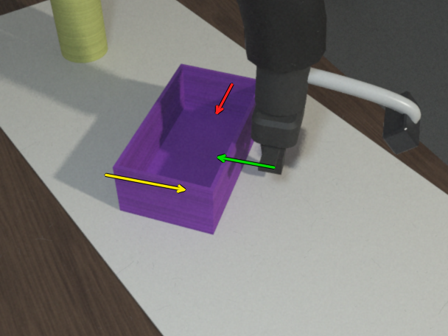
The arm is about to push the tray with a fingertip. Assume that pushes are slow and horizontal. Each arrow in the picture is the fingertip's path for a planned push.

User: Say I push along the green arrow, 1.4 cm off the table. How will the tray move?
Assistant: It slides along with almost no turn.
